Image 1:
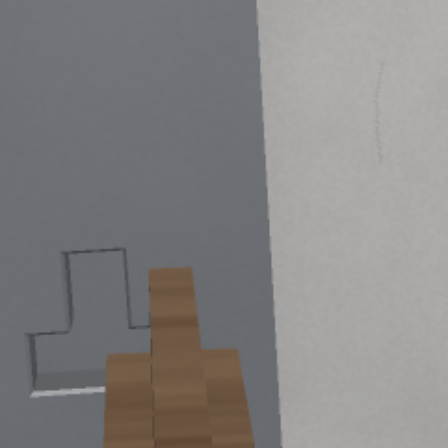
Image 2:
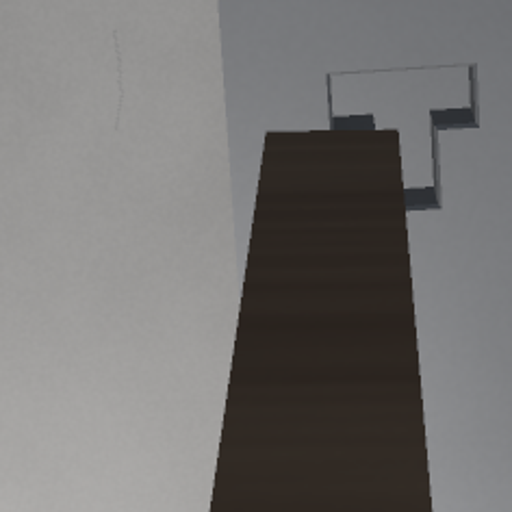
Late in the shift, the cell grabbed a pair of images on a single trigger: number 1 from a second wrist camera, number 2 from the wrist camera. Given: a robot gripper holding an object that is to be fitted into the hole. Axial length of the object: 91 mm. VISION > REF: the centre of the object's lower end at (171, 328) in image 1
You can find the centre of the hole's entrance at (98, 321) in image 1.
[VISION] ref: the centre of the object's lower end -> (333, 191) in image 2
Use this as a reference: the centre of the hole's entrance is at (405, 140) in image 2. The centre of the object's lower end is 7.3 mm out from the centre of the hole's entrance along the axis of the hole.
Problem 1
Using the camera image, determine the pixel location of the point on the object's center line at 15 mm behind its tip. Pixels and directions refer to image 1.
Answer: (176, 397)

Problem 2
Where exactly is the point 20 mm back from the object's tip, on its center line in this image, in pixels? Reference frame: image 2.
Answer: (330, 290)

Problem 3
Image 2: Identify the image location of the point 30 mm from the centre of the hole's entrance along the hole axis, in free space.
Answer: (434, 279)

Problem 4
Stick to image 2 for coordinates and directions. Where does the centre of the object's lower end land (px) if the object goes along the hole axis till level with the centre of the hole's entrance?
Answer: (331, 161)

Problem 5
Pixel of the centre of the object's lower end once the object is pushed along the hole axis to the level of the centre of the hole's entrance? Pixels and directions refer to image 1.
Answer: (172, 299)

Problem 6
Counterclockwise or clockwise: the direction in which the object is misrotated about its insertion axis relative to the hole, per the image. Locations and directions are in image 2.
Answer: clockwise

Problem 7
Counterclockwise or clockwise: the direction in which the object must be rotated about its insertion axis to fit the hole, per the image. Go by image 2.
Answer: counterclockwise

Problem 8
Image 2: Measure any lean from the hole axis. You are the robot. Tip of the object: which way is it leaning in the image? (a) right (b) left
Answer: a

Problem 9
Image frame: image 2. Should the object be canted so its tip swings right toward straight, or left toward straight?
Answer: Left

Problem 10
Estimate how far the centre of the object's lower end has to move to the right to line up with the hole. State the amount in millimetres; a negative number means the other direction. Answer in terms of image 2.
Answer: 7.7

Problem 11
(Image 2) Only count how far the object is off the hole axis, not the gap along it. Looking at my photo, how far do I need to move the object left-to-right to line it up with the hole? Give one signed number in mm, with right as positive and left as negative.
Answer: +7.7 mm

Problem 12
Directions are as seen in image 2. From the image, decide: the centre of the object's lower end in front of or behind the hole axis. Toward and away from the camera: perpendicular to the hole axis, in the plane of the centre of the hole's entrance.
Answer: Behind

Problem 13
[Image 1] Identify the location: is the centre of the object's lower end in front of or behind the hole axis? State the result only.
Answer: In front
